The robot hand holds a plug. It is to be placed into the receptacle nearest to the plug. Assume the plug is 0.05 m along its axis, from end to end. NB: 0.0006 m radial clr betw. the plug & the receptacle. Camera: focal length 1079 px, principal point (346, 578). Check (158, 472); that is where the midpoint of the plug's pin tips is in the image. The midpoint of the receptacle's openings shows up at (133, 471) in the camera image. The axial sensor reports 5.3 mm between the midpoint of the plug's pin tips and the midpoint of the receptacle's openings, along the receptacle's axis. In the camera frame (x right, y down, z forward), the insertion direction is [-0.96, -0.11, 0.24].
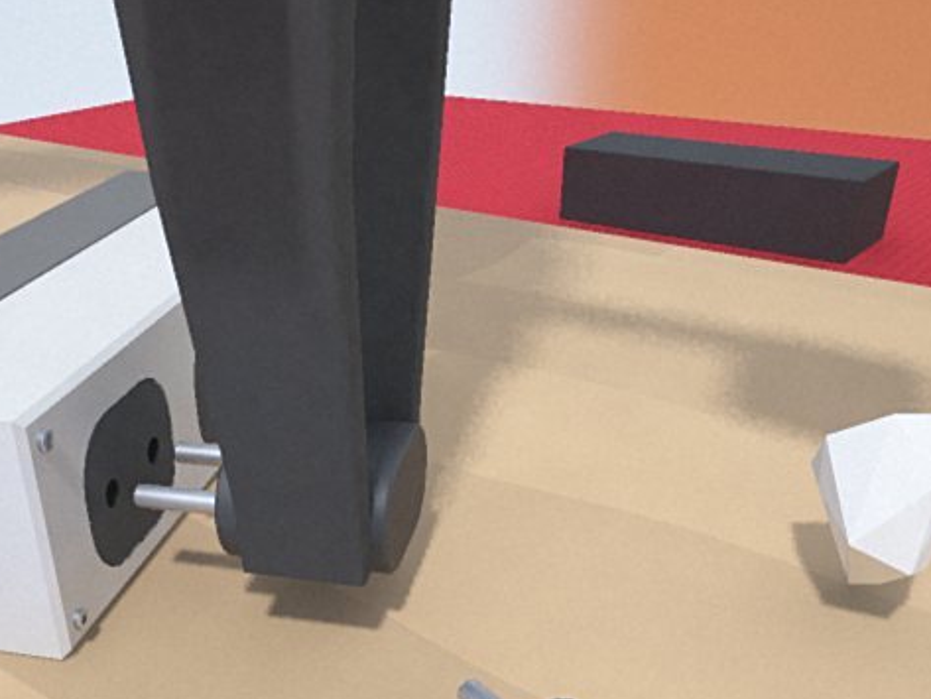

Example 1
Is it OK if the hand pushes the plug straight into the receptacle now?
Yes. It's lined up and straight, so slide it straight in.
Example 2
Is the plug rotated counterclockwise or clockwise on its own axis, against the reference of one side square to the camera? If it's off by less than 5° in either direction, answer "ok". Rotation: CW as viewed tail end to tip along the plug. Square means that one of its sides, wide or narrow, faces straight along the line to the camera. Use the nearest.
counterclockwise
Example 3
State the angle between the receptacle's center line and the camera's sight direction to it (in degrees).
65°
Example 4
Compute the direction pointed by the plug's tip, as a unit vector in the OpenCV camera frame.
[-0.96, -0.11, 0.24]
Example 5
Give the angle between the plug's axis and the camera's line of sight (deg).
66°
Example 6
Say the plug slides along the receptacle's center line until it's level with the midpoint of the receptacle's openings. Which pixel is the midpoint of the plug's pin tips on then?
(133, 470)
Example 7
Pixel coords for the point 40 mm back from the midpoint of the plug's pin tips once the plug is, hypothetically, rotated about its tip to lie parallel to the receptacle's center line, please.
(356, 492)
